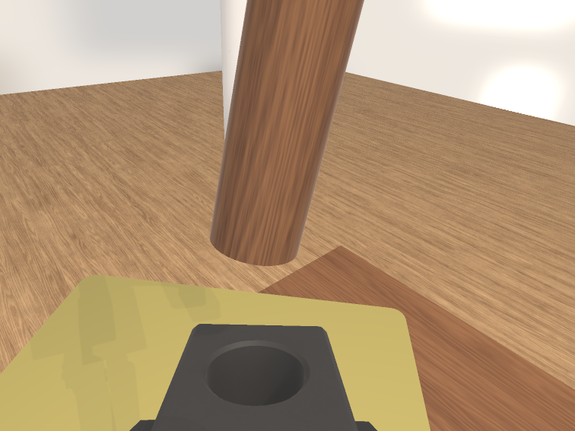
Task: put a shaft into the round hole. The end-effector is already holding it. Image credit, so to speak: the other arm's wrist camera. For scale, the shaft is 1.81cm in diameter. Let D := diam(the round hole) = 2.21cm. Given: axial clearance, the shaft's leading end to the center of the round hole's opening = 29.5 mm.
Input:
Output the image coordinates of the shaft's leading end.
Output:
[254, 242]

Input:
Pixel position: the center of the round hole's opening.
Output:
[256, 368]

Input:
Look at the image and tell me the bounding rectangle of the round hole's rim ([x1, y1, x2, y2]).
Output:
[205, 342, 305, 402]

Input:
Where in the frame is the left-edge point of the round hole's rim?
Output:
[206, 368]

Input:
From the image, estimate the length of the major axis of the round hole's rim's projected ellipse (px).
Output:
100

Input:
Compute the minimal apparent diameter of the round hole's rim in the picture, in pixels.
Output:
60

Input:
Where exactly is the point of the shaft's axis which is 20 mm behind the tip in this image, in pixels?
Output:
[274, 146]

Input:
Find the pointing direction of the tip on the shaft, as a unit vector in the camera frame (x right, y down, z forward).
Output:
[-0.22, 0.90, 0.37]

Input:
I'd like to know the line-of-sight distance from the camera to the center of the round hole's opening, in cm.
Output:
8.9 cm

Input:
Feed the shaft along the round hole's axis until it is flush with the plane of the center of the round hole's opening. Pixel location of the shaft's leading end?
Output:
[249, 372]

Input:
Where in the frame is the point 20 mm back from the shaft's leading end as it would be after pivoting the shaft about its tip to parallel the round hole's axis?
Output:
[257, 142]

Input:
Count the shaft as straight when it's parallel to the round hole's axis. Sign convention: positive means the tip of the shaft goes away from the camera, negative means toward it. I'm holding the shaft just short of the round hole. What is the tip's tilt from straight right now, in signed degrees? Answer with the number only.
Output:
12

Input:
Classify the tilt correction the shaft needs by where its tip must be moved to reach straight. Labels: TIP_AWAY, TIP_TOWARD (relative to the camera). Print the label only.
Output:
TIP_TOWARD

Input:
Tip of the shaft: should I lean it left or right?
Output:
Right.

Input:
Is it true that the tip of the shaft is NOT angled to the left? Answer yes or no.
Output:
no

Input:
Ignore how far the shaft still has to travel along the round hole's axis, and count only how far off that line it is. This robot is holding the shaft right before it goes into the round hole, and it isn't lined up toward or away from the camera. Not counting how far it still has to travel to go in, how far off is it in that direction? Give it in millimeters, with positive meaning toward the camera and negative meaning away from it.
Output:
+1.5 mm

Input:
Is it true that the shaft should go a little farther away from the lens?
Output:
Yes
